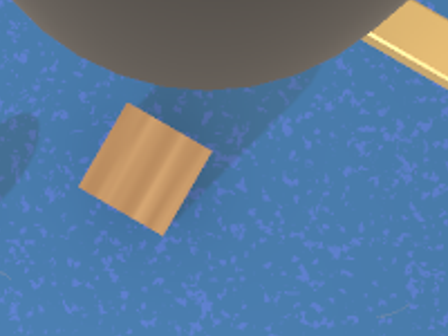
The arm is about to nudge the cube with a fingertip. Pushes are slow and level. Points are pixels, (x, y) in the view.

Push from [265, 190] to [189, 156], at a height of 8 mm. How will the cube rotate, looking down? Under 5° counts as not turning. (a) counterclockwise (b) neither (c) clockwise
a
